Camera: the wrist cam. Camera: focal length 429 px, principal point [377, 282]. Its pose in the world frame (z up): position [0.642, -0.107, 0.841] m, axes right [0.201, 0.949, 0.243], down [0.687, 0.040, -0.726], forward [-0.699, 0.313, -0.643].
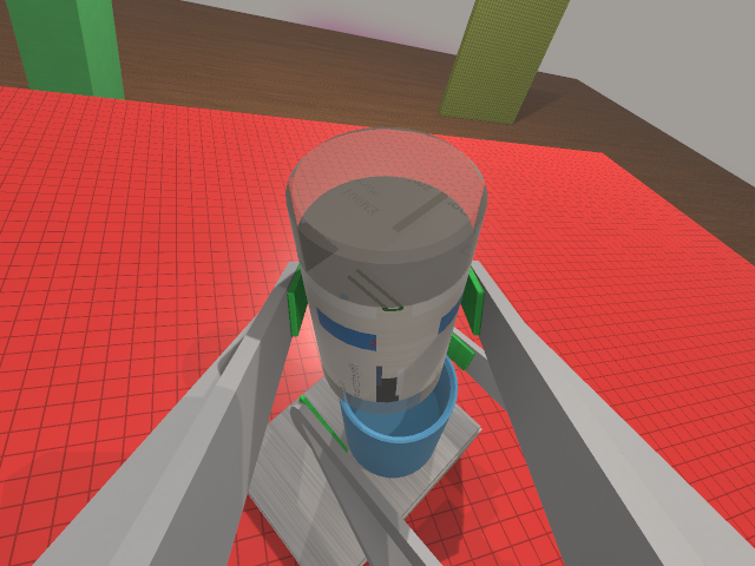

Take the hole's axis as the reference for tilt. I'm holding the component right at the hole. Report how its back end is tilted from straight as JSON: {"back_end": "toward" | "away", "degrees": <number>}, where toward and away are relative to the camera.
{"back_end": "away", "degrees": 2}
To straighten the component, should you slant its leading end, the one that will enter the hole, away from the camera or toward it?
away
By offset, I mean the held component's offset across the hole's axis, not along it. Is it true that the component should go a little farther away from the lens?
Yes
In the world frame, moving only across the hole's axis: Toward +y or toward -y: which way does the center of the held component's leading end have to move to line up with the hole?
+y
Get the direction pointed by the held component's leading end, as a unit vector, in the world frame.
[-0.14, 0.27, -0.95]
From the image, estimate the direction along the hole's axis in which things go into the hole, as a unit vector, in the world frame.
[-0.18, 0.27, -0.94]
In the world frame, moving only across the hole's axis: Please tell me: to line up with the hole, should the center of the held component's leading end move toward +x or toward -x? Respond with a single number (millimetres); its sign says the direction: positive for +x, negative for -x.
0.0
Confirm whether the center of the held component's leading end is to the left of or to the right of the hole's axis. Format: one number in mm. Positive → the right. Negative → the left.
-7.8
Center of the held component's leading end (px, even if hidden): [382, 357]
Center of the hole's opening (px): [397, 381]
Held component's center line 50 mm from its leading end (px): [384, 288]
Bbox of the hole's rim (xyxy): [344, 334, 450, 435]
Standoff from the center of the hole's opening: 30.4 mm
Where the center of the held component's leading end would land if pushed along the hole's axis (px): [381, 384]
